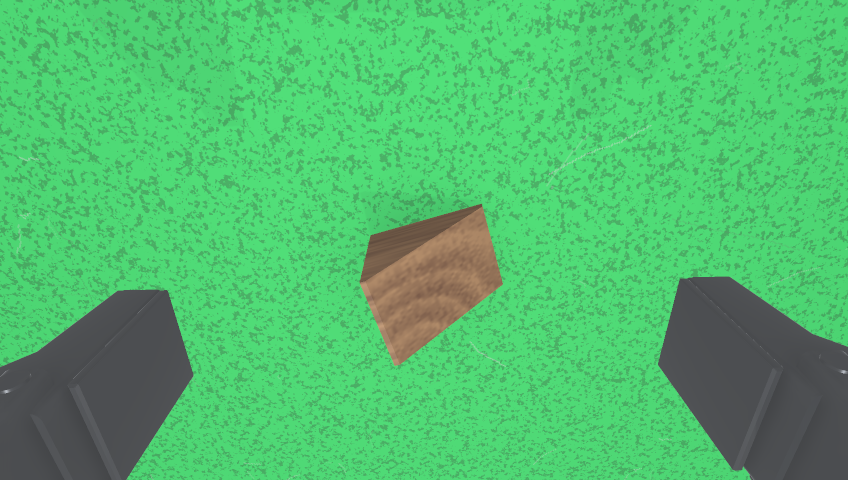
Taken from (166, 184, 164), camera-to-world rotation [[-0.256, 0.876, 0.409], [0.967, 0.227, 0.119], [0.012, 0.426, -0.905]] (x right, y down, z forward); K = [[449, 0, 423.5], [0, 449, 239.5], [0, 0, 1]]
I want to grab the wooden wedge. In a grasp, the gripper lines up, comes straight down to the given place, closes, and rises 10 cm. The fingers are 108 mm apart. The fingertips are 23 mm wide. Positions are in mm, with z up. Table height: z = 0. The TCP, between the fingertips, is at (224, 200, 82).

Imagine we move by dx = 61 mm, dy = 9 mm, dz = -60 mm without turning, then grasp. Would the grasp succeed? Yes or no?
No

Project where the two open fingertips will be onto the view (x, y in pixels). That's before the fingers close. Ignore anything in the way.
(270, 366) and (540, 360)
